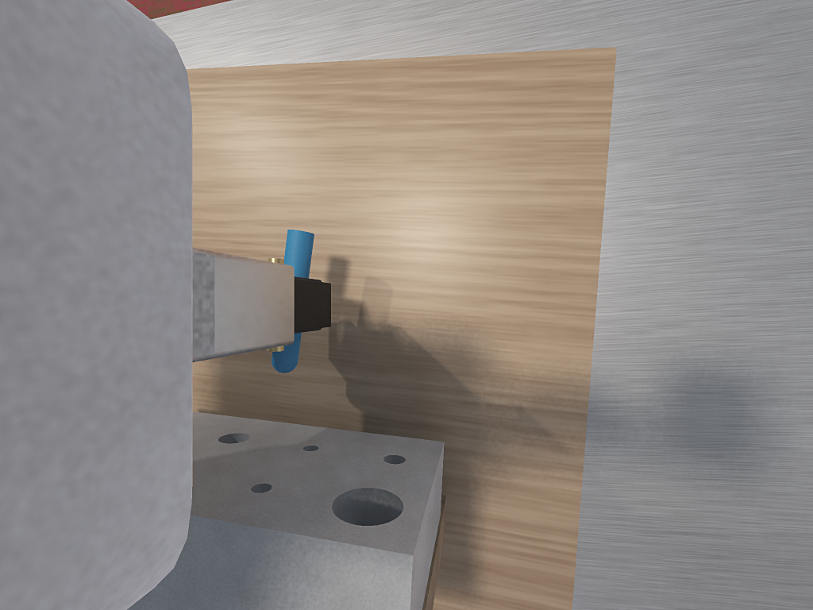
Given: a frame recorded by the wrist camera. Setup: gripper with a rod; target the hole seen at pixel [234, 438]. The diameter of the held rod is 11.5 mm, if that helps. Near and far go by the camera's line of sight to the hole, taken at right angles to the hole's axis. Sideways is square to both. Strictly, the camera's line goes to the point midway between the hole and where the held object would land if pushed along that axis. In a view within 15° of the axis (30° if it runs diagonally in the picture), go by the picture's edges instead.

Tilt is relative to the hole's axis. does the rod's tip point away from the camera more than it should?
yes
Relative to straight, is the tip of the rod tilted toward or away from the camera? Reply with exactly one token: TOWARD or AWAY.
AWAY
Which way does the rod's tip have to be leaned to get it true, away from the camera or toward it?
Toward
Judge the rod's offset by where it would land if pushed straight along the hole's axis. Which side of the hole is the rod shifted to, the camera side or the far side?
The far side, 2.1 mm.
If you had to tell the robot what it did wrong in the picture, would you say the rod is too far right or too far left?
I'd say it's too far right.
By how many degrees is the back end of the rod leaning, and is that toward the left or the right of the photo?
3.6°, toward the right.
